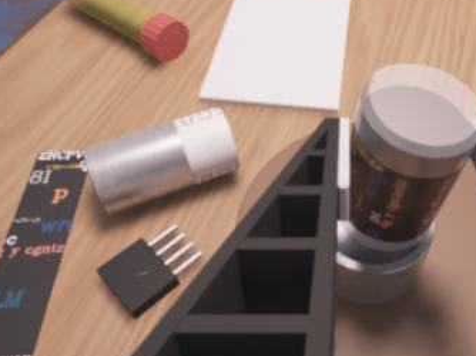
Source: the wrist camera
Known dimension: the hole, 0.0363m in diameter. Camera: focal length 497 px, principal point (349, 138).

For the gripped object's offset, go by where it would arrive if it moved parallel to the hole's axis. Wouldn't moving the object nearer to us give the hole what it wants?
Yes
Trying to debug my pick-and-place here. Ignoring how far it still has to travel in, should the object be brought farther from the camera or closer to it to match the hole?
Closer
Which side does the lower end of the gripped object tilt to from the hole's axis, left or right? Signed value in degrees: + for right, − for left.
-5.5
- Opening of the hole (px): (372, 214)
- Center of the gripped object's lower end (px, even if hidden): (382, 209)
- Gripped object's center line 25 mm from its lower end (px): (400, 164)
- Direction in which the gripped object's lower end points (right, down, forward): [-0.16, 0.63, 0.76]
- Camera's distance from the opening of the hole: 16.6 cm
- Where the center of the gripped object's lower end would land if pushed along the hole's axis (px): (382, 211)
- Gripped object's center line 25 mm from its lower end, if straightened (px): (392, 163)
